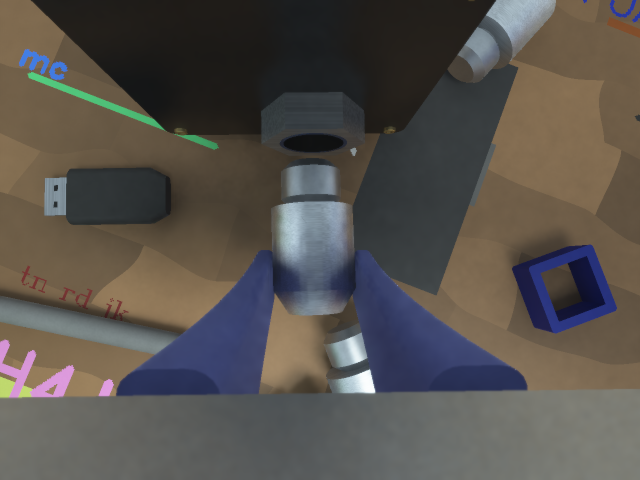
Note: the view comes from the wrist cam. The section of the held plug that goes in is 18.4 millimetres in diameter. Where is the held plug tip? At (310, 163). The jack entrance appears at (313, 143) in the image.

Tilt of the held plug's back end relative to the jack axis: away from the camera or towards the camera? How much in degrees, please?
1° towards

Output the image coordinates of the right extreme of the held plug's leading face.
(330, 163)

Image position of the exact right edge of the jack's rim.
(343, 143)

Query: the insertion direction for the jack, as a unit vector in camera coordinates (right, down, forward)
[-0.02, -1.00, 0.06]

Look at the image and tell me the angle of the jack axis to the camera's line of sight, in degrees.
73

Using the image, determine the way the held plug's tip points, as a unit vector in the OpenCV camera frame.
[-0.04, -1.00, 0.08]

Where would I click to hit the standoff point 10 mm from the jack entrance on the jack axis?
(314, 175)

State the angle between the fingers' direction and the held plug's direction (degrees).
70

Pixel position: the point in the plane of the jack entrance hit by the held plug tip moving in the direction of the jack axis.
(309, 144)

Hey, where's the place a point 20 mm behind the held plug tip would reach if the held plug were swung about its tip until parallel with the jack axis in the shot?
(311, 227)
